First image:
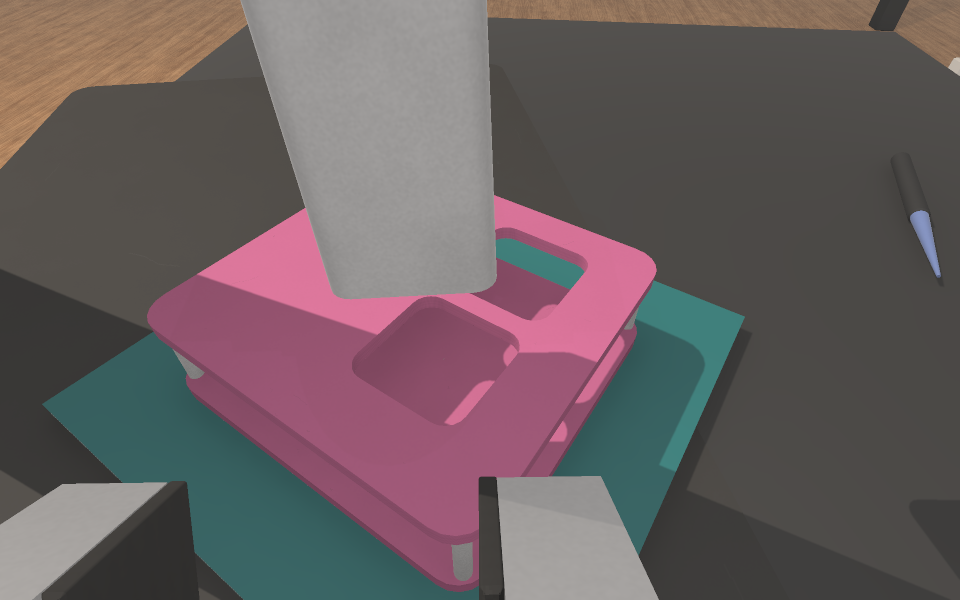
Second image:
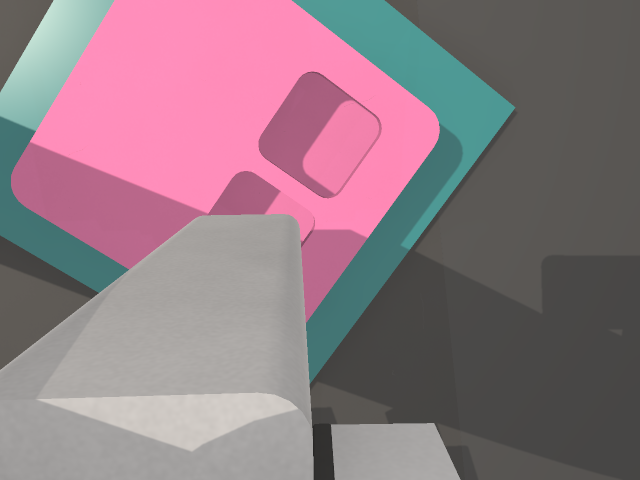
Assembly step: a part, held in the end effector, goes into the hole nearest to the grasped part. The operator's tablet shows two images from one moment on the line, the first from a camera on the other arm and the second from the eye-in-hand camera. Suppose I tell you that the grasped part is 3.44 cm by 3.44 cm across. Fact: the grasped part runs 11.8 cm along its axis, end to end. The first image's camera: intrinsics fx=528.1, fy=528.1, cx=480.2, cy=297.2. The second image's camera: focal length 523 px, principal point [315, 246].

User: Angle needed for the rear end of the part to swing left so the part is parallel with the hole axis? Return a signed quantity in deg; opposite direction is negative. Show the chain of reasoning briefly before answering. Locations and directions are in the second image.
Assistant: Leading end at [246, 268]
50 mm back along its center line: [226, 322]
If it were straight, that would be at [238, 329]
The difference has a component of 12.5 px left
At about 4.52 px/mm, that's 12.5 / 4.52 = 2.8 mm
Its rear end leans asin(2.8 / 50) = 3° that way, so its leading end points right
=> -3
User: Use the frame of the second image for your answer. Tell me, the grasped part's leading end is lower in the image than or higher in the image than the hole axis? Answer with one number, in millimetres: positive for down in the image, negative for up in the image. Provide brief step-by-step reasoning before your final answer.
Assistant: Leading end at [246, 268], hole at [255, 231]
Gap along the axis ≈ 41.6 mm
Pushed straight in, it lands at [249, 239]
Its miss has a component of 8.3 px down in the image
Scale that way ≈ 2.49 px/mm
Offset = 8.3 / 2.49 = 3.3 mm
=> 3.3
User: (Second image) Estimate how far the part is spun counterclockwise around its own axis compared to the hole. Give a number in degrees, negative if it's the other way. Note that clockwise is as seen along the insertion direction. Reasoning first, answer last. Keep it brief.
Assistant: Across its leading end, its midline runs from [191, 269] to [300, 267]
Matched to the hole, that would run from [200, 238] to [291, 298]
So it's rolled about 36° counterclockwise
=> 36
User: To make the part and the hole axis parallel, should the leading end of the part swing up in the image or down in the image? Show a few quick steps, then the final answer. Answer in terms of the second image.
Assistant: Leading end at [246, 268]
50 mm back along its center line: [226, 322]
If it were straight, that would be at [238, 329]
The difference has a component of 7.5 px up in the image
At about 4.19 px/mm, that's 7.5 / 4.19 = 1.8 mm
Its rear end leans asin(1.8 / 50) = 2° that way, so its leading end points down in the image
=> up
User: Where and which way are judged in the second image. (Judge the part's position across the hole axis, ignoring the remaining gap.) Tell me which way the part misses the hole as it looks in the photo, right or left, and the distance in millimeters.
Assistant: Left, 2.2 millimeters
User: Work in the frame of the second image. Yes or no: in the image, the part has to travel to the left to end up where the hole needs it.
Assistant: No
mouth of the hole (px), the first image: [437, 353]
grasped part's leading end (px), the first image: [417, 245]
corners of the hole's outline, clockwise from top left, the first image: [341, 367], [426, 290], [528, 341], [450, 434]
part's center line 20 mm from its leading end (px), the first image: [404, 164]
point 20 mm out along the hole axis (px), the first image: [433, 303]
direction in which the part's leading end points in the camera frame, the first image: [0.05, 0.74, 0.67]
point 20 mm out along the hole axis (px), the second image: [254, 242]
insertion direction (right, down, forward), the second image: [-0.10, -0.23, 0.97]
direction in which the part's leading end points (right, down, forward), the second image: [-0.04, -0.20, 0.98]
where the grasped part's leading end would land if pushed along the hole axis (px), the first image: [428, 362]
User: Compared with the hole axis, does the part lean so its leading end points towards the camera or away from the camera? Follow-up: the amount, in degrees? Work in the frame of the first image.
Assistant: 2° towards
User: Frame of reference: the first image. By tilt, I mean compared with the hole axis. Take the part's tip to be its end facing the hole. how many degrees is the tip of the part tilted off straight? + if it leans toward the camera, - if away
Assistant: +2°
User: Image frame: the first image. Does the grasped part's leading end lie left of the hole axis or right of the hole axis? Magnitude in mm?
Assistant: 2.6 mm left
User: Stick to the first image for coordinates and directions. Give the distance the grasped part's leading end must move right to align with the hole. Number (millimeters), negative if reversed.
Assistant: 2.6
